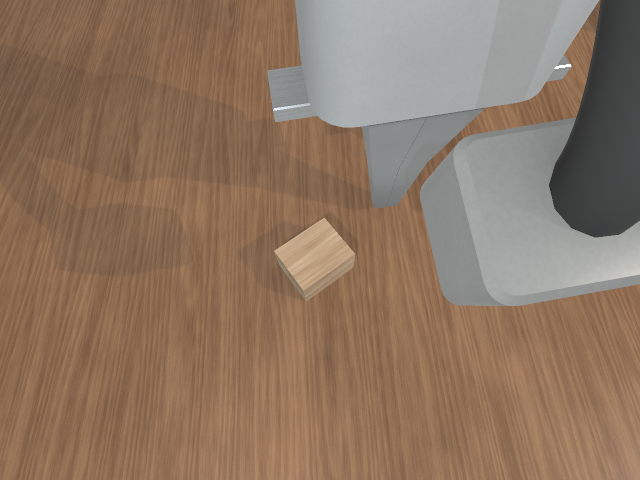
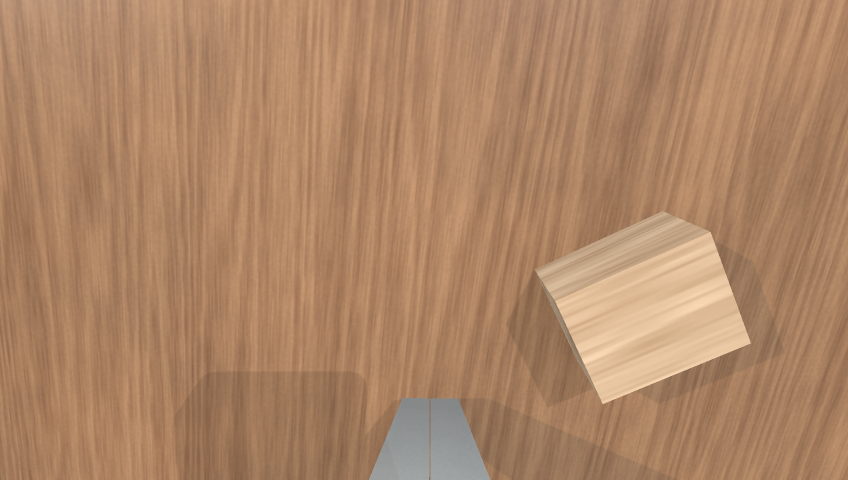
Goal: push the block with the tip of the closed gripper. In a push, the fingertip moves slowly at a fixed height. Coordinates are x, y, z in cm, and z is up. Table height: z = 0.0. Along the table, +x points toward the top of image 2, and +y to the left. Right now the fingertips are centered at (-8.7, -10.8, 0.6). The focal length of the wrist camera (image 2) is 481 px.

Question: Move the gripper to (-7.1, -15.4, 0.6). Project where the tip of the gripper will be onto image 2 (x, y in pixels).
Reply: (638, 348)

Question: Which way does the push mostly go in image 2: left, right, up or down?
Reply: right

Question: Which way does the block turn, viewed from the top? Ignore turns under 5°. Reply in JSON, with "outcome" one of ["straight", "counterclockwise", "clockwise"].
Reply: {"outcome": "counterclockwise"}

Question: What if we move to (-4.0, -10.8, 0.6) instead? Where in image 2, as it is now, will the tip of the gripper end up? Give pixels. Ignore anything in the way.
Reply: (430, 207)

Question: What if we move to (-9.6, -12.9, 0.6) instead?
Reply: (518, 444)
